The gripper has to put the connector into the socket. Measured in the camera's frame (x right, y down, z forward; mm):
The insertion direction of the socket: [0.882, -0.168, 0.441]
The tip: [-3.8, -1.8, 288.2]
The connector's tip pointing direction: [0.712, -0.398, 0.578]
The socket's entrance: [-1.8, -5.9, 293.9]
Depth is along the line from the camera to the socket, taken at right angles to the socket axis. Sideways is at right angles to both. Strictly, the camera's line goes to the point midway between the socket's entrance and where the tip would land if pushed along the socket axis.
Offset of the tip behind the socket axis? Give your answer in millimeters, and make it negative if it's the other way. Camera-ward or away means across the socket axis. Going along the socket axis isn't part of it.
-4

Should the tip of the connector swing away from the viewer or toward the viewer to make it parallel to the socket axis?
Toward

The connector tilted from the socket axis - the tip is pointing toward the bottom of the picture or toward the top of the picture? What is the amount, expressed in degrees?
Up, 15°

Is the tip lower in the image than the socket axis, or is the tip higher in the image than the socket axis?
Lower
